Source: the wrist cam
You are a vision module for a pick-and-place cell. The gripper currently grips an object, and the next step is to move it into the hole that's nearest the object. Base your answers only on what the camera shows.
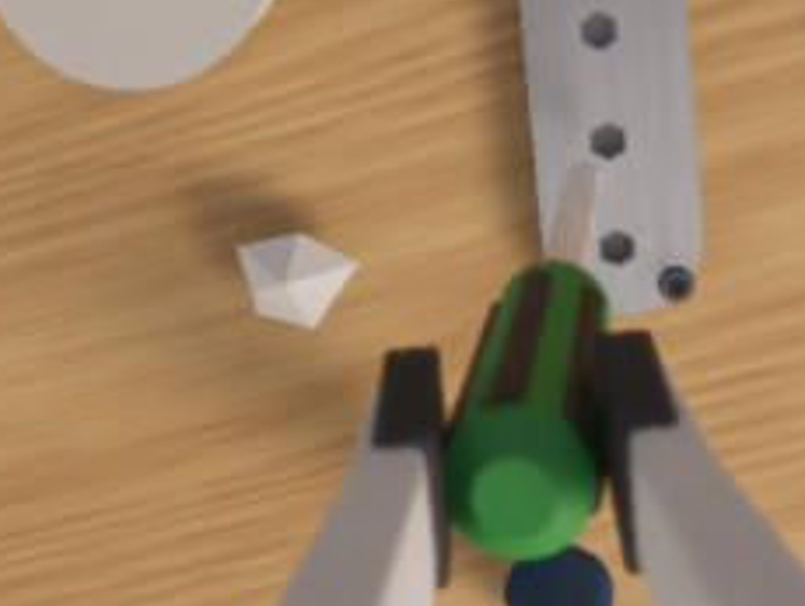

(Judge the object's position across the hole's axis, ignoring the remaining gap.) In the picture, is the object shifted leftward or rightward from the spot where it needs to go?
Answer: It's shifted leftward.

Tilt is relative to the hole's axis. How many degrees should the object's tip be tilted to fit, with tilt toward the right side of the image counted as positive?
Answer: -6°

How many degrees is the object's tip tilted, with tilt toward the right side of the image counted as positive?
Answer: 6°

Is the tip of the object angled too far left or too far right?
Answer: Too far right

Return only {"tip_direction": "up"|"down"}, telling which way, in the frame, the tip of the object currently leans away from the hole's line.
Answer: {"tip_direction": "down"}

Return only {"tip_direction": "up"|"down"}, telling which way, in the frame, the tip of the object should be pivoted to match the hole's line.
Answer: {"tip_direction": "up"}
